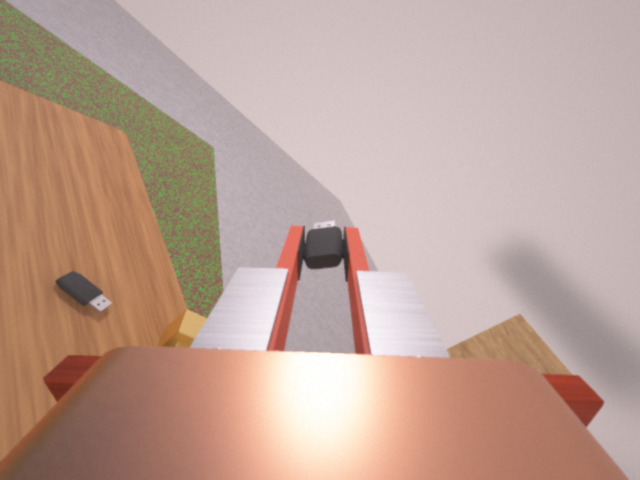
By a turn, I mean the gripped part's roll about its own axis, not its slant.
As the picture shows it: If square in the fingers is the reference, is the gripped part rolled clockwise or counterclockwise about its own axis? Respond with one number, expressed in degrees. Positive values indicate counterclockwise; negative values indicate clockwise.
+10
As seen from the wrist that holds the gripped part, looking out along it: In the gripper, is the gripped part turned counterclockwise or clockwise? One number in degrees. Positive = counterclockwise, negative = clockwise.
+10
